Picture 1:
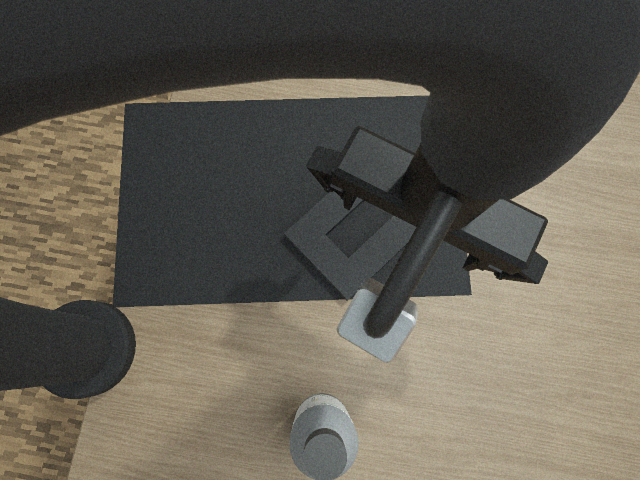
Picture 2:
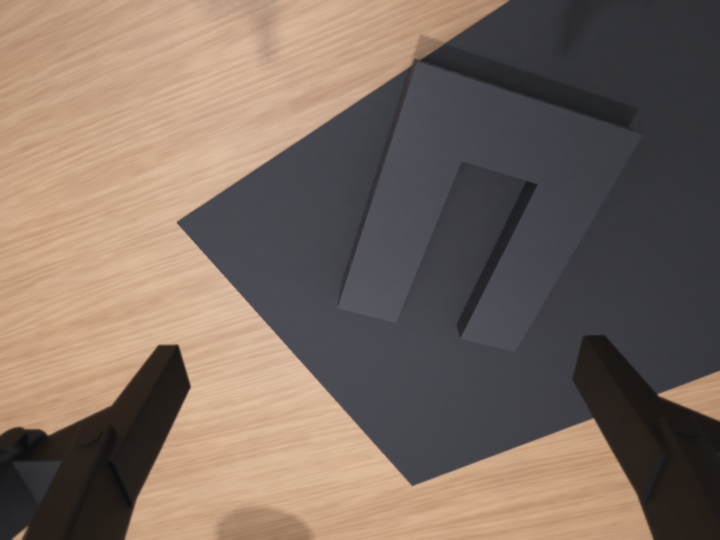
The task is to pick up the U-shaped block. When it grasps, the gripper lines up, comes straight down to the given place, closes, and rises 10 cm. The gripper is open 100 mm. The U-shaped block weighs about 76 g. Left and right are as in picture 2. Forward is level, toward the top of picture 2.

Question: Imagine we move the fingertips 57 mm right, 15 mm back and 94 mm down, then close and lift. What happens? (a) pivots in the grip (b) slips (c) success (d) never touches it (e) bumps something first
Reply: e
